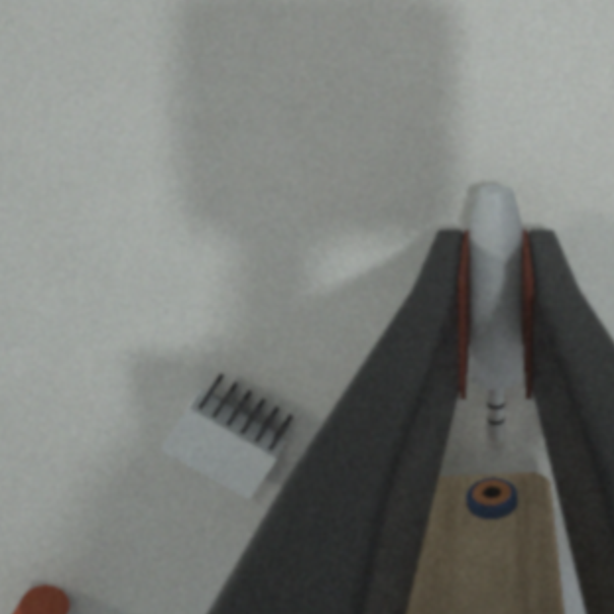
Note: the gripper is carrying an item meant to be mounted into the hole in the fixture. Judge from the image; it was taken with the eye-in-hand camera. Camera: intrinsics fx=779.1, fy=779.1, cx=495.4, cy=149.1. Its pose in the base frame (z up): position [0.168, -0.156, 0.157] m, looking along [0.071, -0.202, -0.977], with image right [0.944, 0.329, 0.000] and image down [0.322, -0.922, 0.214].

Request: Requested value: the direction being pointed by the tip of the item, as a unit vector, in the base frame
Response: [0.33, -0.94, 0.00]
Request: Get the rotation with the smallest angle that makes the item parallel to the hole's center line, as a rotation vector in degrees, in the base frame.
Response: [0, 0, 3]
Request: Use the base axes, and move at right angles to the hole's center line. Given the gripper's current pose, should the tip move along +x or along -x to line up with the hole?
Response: -x
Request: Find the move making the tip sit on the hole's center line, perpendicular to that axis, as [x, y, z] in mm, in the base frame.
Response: [-1.1, -0.5, 7.1]
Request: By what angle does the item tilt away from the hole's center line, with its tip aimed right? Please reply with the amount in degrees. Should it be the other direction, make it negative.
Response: -3
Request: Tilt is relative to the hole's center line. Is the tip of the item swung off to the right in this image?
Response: No.
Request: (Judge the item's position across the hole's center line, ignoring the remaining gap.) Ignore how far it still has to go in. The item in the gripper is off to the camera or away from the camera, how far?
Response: Away from the camera, 7.0 mm.
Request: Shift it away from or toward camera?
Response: Toward
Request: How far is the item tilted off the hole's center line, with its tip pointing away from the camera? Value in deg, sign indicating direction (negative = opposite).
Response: 0
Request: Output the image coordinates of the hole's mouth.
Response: [491, 492]
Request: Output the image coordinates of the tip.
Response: [495, 439]
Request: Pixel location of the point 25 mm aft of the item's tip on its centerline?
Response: [495, 326]
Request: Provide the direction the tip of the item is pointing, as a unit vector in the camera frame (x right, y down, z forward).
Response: [0.00, 0.98, 0.21]
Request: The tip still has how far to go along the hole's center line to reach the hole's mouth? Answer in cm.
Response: 0.73 cm
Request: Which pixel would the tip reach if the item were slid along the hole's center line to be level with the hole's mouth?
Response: [497, 470]
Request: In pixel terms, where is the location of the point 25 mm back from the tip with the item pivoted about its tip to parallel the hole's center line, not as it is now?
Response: [489, 327]
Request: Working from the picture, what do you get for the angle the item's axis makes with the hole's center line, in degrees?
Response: 3
